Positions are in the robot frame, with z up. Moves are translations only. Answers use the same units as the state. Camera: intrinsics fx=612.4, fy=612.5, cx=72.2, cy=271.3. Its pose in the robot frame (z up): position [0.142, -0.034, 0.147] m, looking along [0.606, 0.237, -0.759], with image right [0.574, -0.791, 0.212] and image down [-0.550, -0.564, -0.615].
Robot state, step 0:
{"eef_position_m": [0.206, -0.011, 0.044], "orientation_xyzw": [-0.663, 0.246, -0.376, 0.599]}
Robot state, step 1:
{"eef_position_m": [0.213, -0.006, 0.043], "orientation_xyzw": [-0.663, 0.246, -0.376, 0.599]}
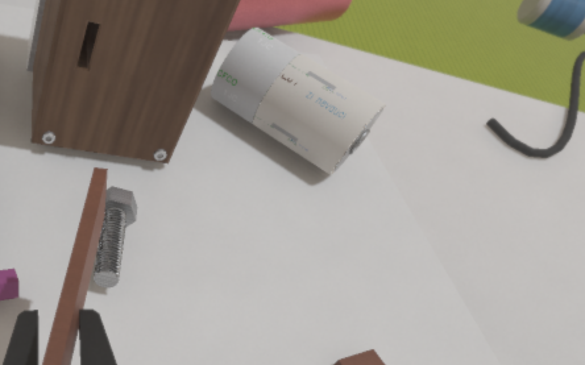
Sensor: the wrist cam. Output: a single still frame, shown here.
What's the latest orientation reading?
[-0.663, 0.246, -0.376, 0.599]

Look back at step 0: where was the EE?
[0.206, -0.011, 0.044]

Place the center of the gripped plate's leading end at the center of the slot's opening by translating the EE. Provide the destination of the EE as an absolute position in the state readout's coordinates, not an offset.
[0.265, 0.034, 0.043]

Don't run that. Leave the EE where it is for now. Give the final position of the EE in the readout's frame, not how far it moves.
[0.213, -0.006, 0.043]
